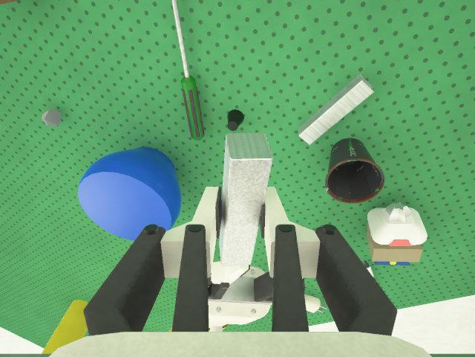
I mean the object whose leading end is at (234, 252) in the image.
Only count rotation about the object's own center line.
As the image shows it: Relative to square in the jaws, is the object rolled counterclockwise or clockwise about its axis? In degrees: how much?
counterclockwise, 8 degrees
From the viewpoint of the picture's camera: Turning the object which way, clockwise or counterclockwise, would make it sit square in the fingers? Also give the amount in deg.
clockwise, 8 degrees
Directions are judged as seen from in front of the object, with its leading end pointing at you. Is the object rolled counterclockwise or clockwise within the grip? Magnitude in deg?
clockwise, 8 degrees
